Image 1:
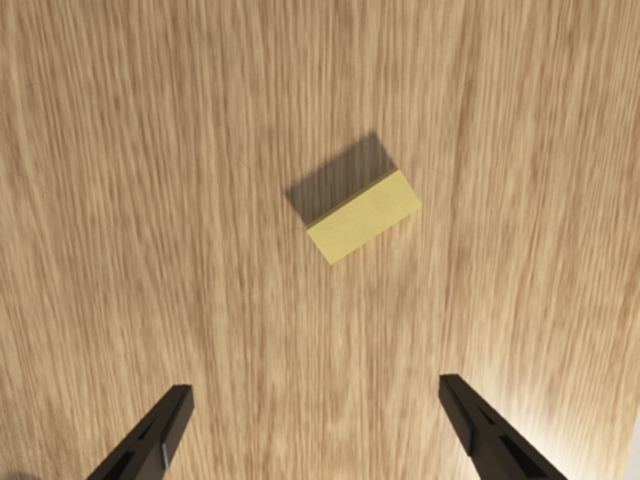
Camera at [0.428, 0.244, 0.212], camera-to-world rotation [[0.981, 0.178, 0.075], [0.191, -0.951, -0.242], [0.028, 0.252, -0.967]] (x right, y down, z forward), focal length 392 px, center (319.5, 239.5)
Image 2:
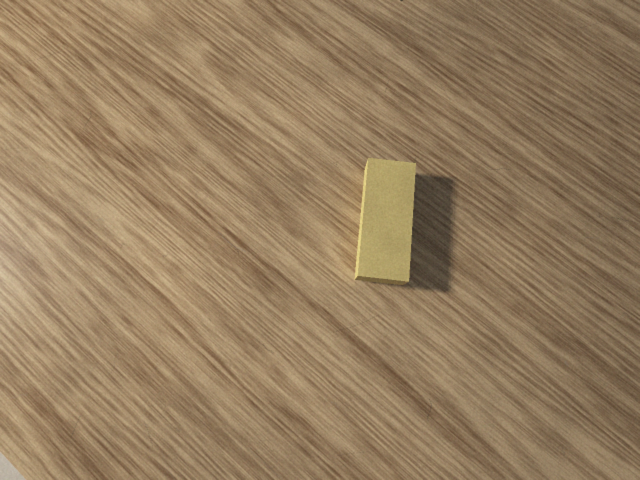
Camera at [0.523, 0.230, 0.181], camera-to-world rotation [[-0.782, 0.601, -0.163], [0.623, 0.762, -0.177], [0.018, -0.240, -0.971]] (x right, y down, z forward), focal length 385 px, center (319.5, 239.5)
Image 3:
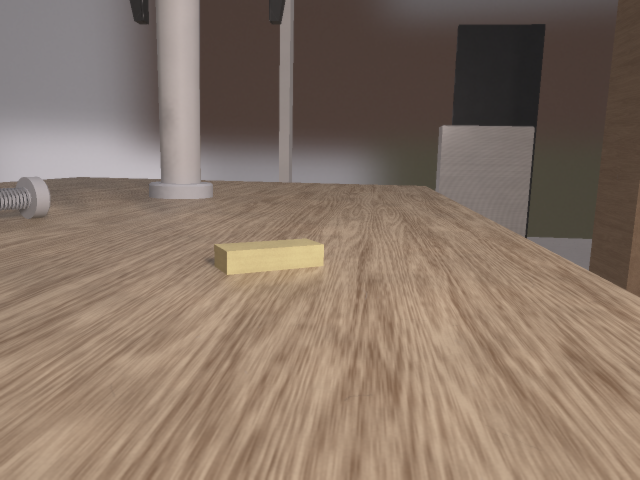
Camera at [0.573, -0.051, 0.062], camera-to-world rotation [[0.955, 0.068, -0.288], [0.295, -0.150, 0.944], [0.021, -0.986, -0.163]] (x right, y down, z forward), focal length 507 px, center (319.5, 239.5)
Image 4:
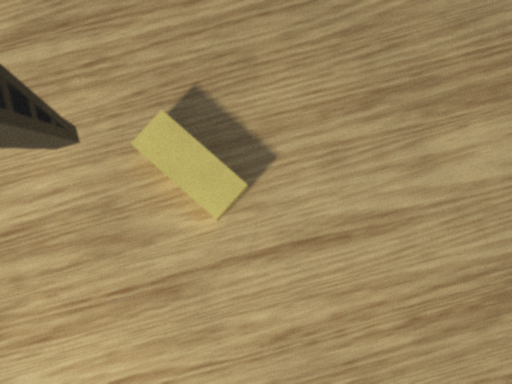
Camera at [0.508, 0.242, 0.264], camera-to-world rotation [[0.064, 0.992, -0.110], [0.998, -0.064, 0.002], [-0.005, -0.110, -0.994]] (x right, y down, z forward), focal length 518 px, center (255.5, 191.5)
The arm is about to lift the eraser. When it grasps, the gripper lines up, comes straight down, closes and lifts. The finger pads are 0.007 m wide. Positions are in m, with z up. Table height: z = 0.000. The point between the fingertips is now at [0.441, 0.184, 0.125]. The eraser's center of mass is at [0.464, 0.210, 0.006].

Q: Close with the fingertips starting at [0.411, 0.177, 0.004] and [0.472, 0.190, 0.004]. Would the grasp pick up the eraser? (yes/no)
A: no
